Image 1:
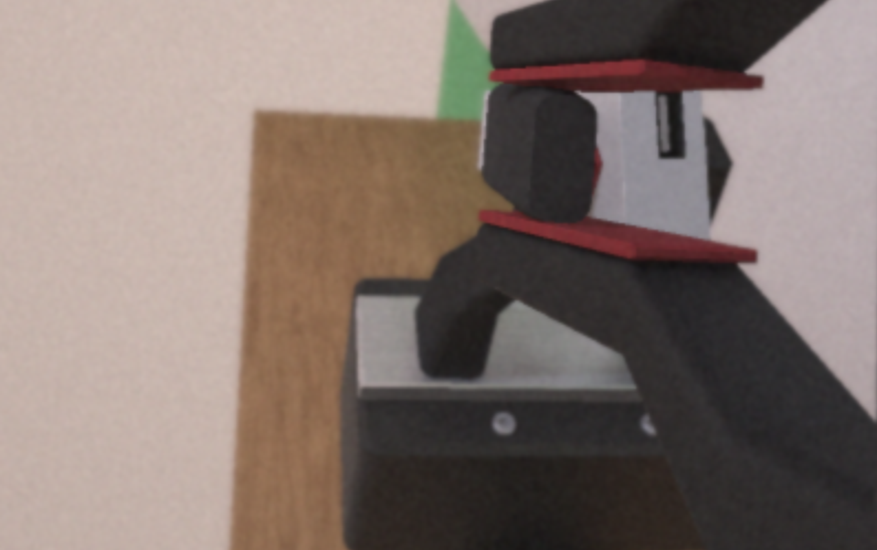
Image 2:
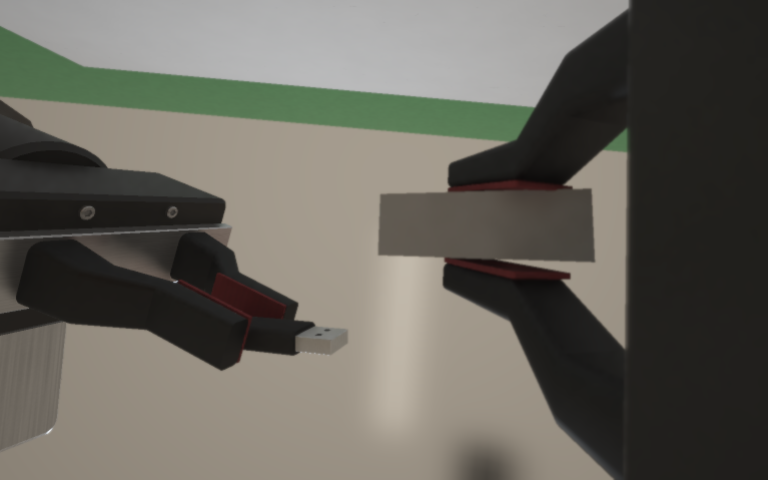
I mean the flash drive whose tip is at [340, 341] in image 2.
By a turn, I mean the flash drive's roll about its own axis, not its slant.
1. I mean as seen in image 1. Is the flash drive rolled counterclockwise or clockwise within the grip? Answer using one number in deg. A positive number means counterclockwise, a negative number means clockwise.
0
